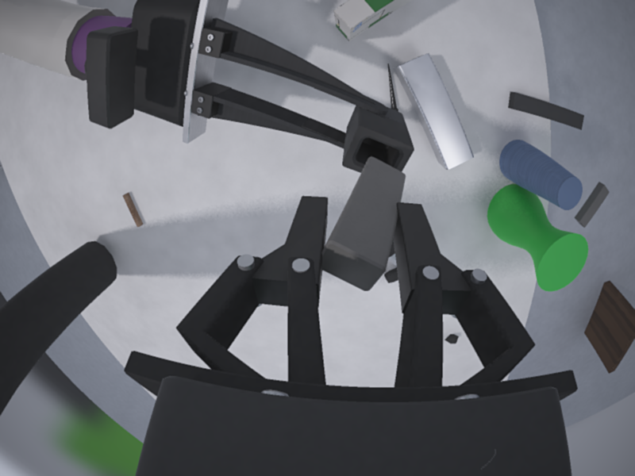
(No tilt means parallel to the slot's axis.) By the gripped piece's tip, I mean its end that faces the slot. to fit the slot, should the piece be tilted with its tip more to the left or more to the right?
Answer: left
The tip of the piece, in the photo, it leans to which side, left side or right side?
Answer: right
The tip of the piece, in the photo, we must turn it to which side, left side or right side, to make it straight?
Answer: left
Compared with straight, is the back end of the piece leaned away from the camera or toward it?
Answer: Toward the camera
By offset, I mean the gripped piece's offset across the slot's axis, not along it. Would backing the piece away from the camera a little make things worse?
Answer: No
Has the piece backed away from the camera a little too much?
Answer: No
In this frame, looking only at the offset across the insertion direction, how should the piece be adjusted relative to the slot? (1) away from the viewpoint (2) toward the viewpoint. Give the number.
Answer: 1
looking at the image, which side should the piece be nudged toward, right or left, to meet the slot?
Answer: left
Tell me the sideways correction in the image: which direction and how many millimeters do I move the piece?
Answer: Left, 2 mm
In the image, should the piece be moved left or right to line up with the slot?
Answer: Left
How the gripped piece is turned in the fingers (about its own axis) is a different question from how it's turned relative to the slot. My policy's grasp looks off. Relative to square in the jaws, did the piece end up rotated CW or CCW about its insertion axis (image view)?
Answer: CW
